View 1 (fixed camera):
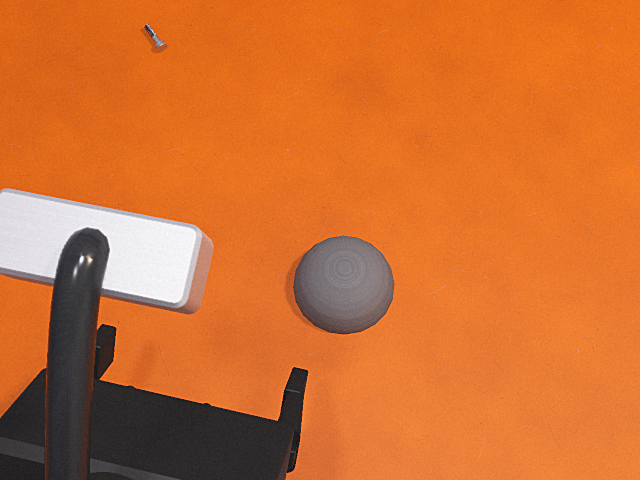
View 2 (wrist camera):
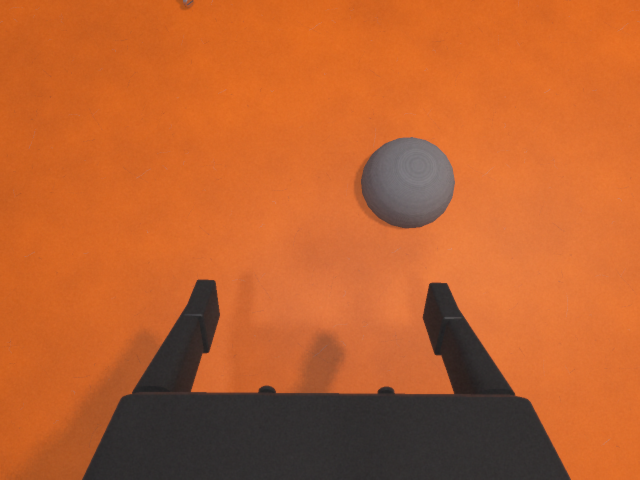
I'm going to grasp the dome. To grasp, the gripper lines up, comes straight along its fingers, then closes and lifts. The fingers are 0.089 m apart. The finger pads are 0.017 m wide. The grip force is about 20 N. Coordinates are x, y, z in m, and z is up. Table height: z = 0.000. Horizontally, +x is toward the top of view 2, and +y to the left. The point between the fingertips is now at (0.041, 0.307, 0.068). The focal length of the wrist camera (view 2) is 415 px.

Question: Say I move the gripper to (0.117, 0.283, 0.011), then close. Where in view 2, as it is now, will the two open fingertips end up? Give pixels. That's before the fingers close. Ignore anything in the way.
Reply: (285, 183) and (431, 186)

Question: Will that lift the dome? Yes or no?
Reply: No

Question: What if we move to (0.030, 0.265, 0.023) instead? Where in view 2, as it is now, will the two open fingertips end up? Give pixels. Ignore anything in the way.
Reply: (314, 329) and (481, 330)

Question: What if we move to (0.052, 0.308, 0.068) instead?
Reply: (217, 273) and (421, 276)
